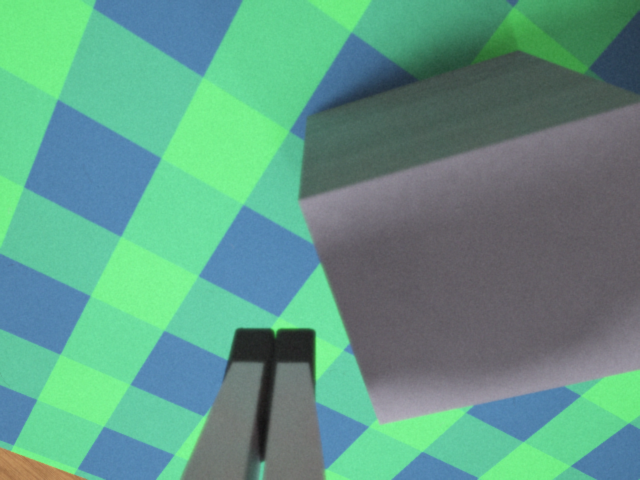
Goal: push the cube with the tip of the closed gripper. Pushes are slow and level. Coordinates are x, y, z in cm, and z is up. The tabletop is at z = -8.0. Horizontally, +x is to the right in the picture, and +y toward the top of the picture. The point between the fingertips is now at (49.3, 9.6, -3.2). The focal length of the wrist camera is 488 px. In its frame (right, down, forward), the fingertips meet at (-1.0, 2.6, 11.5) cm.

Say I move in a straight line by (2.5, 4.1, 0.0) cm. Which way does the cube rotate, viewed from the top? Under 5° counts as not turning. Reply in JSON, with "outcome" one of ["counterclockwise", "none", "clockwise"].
{"outcome": "clockwise"}

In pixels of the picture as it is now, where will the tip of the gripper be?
(397, 187)

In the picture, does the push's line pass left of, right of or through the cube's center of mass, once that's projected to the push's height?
Left of it
